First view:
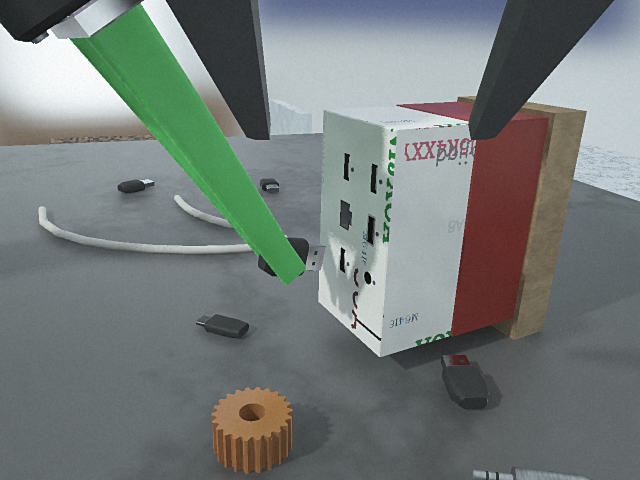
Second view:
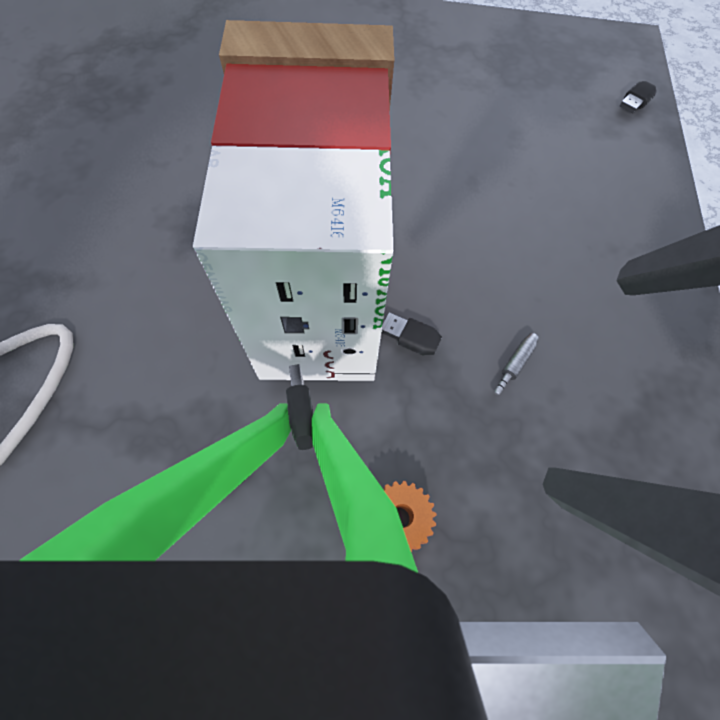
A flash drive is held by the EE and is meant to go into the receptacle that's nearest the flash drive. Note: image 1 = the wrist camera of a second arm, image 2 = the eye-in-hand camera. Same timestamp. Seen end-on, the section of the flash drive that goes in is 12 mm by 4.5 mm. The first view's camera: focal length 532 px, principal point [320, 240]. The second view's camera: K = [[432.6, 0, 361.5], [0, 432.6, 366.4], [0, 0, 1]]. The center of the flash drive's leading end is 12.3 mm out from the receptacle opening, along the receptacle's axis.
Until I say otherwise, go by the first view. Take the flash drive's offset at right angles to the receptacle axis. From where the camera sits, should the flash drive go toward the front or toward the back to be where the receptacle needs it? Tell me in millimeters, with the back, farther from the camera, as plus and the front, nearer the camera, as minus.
+1.8 mm
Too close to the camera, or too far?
Too close.
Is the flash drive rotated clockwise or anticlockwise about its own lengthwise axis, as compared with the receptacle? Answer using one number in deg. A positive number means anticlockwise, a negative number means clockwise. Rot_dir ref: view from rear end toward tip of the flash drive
2
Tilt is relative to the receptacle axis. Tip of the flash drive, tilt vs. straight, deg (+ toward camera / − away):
-16°
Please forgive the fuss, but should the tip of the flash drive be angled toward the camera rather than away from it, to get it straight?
Yes
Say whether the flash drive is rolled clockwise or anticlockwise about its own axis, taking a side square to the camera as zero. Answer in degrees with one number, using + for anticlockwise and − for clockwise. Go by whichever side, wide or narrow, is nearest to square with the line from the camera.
-19
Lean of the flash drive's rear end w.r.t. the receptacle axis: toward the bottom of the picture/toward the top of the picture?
Up
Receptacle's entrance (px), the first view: [342, 260]
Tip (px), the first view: [320, 256]
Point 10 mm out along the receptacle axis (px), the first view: [324, 263]
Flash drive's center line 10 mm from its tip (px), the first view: [304, 256]
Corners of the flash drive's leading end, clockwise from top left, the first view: [320, 243], [326, 246], [321, 270], [315, 267]
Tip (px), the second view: [296, 373]
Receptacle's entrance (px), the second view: [298, 350]
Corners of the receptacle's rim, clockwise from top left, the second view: [291, 344], [302, 344], [305, 356], [295, 356]
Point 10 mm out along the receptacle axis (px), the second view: [297, 371]
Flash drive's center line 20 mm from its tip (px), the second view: [301, 412]
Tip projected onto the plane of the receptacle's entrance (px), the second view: [298, 346]
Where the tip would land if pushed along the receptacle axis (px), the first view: [343, 252]
